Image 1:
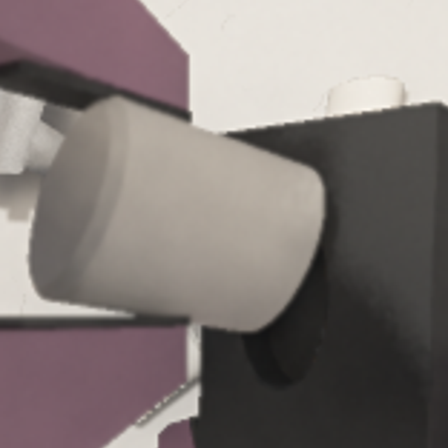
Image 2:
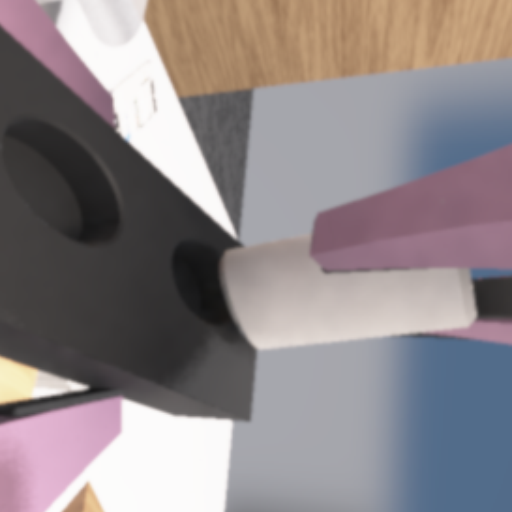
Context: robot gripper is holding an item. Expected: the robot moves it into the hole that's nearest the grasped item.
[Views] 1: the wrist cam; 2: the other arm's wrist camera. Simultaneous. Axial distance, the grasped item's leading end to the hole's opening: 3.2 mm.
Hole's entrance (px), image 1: [279, 298]
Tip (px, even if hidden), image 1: [279, 252]
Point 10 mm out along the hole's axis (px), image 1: [232, 293]
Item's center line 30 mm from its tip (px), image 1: [84, 202]
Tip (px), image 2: [238, 302]
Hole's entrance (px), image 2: [207, 283]
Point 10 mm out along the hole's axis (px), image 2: [267, 278]
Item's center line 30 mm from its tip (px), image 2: [451, 270]
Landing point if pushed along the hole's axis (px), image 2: [221, 303]
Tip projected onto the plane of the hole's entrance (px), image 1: [293, 254]
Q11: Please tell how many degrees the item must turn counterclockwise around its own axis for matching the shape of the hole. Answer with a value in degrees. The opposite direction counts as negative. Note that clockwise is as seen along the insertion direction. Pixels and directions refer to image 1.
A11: +25
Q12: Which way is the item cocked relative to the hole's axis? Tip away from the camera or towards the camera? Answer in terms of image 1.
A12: Towards
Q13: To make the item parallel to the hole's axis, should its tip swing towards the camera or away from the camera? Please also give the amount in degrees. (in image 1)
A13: Away, 7 degrees
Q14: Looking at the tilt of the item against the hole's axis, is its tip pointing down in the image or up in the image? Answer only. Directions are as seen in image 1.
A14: Down
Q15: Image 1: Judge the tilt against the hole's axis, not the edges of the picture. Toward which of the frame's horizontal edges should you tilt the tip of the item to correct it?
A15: Toward the top edge
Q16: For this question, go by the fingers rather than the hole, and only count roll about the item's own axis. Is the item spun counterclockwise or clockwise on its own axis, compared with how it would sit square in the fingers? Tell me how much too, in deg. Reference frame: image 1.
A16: Clockwise, 25 degrees
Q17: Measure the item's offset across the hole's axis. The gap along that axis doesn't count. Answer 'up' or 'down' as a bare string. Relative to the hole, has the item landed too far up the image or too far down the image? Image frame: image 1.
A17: up
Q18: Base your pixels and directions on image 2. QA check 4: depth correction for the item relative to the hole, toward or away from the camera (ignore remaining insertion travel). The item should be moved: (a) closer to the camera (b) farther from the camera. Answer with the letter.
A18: a
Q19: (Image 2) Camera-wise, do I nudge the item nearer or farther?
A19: nearer
